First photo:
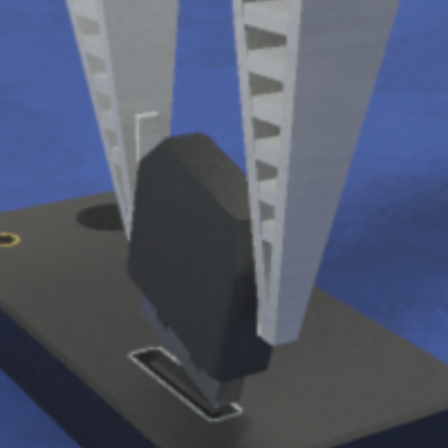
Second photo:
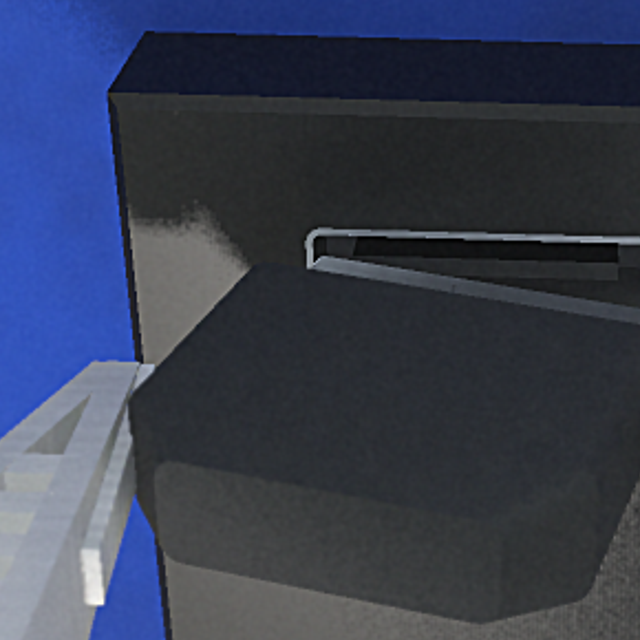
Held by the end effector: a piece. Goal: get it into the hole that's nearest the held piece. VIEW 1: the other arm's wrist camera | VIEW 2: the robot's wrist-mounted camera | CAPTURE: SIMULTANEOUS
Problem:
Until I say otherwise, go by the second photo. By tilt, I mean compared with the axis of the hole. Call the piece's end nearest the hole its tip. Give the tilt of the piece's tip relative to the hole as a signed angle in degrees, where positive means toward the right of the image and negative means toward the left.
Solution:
+14°
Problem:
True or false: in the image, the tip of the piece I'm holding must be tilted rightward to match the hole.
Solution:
False
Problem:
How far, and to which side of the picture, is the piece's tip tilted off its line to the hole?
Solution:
14° to the right
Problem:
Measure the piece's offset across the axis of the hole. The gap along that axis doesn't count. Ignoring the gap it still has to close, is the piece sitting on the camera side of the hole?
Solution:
No
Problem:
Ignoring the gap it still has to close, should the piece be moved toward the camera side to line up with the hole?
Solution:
Yes
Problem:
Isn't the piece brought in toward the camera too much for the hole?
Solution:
No
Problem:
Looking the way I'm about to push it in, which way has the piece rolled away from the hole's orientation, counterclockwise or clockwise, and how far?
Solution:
Clockwise, 2°.
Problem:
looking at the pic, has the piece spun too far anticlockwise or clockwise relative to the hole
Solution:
clockwise
